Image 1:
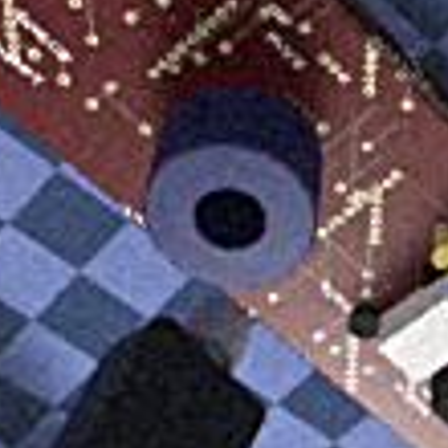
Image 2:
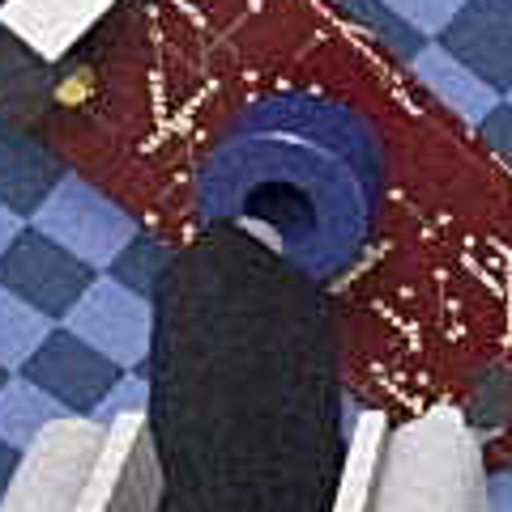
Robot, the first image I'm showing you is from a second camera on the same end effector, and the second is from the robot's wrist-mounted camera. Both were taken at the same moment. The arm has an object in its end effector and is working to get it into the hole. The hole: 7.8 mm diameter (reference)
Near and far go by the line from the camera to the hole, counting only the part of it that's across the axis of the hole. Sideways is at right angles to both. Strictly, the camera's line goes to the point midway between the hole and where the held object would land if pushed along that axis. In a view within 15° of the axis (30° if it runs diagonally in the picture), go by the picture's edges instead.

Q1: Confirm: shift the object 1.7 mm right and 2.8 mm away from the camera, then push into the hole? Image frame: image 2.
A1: Not yet. Tilt the object's tail end 12 degrees left and 8 degrees away from the camera, pivoting on its tip. Then make that move, and slide it straight in.

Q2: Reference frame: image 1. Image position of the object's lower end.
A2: (222, 318)

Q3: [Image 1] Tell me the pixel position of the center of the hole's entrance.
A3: (230, 219)

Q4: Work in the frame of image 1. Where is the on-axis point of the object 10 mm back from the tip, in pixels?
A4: (187, 382)

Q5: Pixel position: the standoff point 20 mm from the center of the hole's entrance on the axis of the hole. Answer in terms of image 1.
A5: (211, 341)

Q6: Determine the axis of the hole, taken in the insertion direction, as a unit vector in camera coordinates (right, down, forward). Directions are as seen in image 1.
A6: [0.00, -0.70, 0.72]

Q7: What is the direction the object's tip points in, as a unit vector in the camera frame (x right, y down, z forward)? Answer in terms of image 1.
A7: [0.25, -0.69, 0.68]

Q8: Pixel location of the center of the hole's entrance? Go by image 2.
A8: (280, 212)

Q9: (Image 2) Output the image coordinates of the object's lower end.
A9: (245, 242)

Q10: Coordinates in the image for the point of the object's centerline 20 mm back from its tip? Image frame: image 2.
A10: (246, 345)

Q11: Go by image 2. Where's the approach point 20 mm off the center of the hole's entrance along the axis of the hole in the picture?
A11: (232, 311)

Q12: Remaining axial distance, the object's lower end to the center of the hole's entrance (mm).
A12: 12.3 mm

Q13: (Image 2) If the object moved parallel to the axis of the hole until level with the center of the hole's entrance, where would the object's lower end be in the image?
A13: (275, 185)

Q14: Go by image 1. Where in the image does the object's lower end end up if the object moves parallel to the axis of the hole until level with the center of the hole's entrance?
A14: (233, 245)
